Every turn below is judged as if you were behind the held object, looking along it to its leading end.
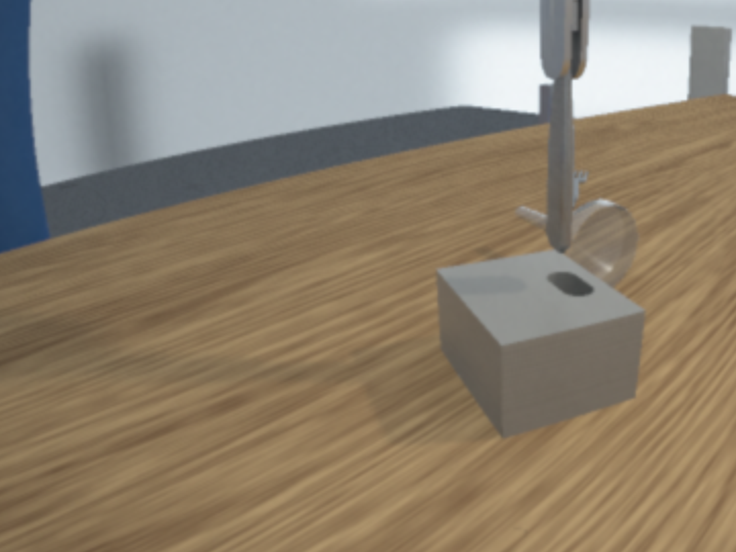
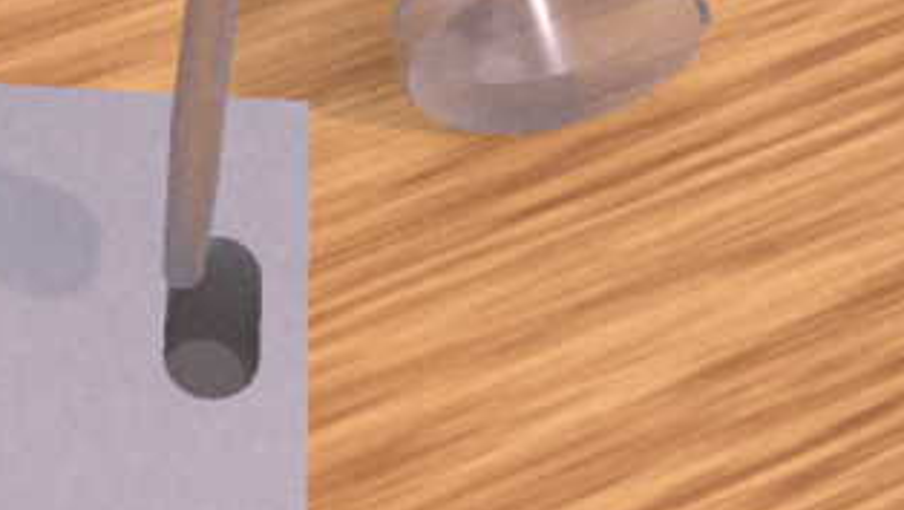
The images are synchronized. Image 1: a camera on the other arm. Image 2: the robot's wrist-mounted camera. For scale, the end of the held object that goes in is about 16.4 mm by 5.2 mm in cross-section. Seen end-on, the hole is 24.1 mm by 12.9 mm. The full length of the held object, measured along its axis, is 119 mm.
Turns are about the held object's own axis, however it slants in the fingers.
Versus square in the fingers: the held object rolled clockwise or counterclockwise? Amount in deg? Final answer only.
6° clockwise
